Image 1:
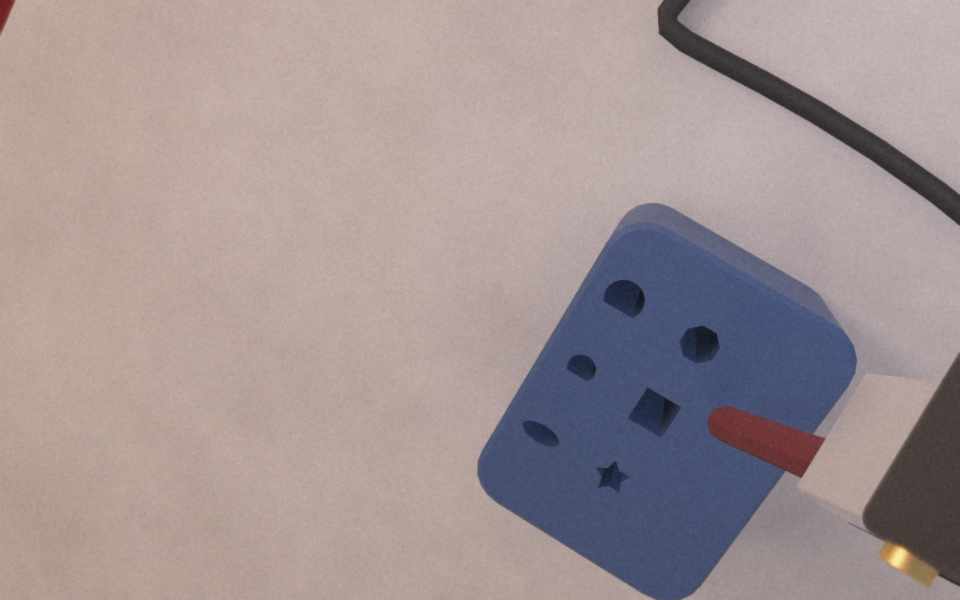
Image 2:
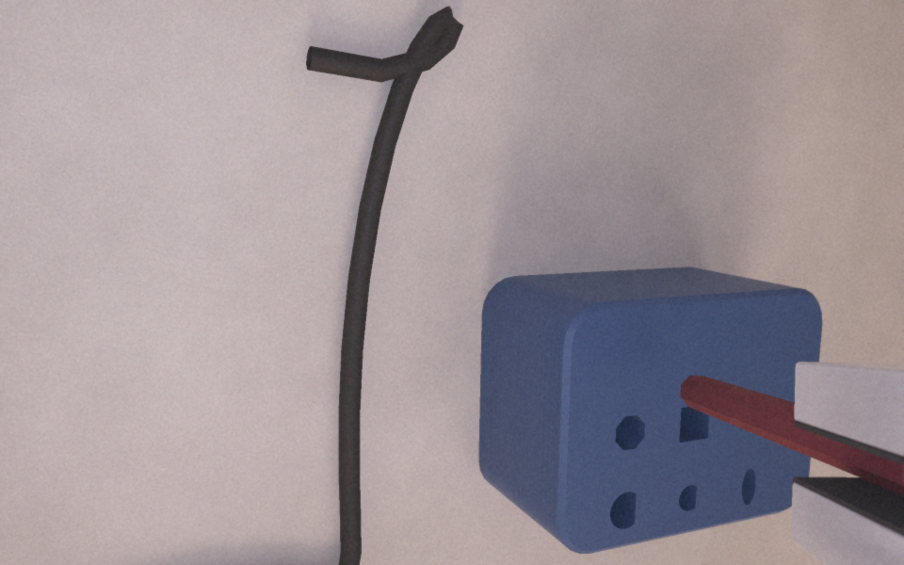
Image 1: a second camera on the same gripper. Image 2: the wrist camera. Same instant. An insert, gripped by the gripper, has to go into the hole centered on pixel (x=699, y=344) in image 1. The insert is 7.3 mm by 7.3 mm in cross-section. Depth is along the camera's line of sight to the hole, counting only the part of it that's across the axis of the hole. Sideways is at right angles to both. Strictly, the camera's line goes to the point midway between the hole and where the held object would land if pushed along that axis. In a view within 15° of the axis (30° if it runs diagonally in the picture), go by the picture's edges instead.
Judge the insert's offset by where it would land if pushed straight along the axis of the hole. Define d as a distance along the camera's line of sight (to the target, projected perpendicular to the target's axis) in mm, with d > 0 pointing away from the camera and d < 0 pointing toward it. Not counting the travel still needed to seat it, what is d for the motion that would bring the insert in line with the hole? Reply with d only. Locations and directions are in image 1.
-15
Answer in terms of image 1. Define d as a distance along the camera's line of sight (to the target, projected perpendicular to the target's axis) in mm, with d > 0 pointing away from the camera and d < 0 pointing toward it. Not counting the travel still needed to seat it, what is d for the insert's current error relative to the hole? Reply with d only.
15
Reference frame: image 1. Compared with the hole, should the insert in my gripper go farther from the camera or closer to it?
It should go closer to the camera.
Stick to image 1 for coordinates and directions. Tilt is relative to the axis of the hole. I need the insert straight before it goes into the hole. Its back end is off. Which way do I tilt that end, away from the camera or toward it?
Away from the camera.
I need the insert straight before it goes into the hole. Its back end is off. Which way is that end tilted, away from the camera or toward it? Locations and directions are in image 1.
Toward the camera.
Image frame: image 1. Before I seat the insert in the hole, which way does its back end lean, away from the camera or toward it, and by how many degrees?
Toward the camera, by 11 degrees.
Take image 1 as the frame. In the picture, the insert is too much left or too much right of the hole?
Too much right
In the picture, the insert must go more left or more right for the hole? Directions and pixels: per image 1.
More left
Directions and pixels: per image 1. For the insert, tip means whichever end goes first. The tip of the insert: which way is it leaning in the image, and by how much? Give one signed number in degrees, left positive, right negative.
19°
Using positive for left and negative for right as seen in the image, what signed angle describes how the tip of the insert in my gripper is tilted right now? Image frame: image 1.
19°
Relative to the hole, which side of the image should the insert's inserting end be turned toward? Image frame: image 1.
Right
